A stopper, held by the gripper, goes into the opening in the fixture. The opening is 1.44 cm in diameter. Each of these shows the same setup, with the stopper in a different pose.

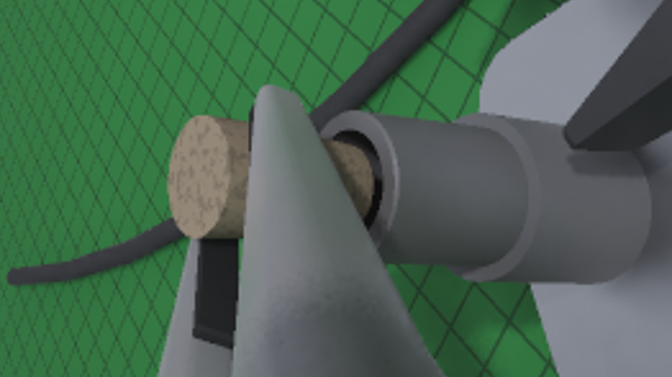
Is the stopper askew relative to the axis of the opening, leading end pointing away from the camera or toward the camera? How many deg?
0°

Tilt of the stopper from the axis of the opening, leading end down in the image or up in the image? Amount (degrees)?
0°
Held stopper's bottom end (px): [346, 186]

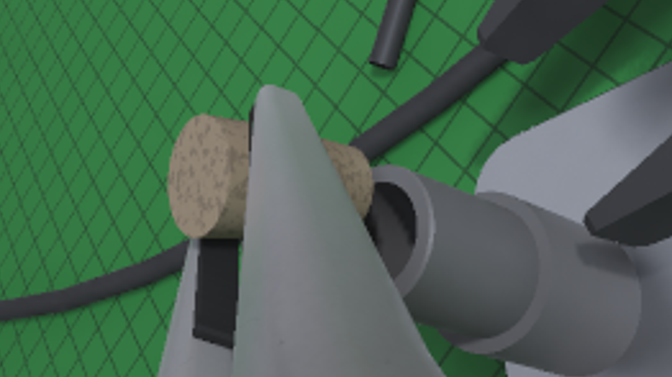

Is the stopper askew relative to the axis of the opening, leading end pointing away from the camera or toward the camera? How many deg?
Toward, 4°

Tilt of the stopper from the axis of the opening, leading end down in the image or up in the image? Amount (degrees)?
Up, 12°
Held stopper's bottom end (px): [345, 188]

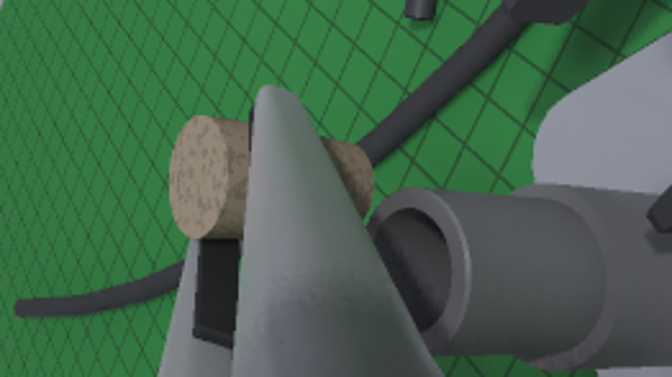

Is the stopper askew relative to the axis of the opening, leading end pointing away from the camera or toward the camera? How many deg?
Toward, 1°

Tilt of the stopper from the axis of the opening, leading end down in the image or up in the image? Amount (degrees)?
Up, 1°
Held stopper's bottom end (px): [347, 185]

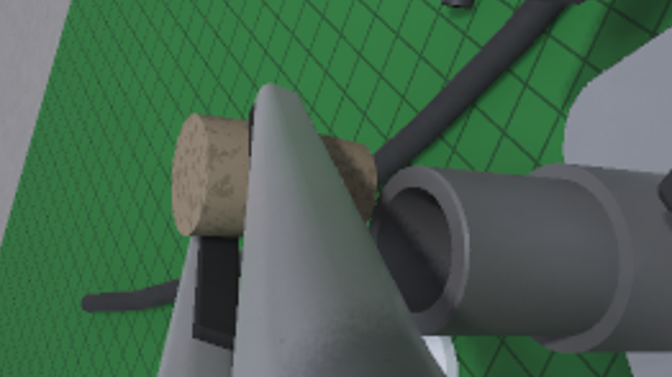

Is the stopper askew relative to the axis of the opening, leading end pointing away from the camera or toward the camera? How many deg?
Toward, 7°
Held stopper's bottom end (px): [356, 186]
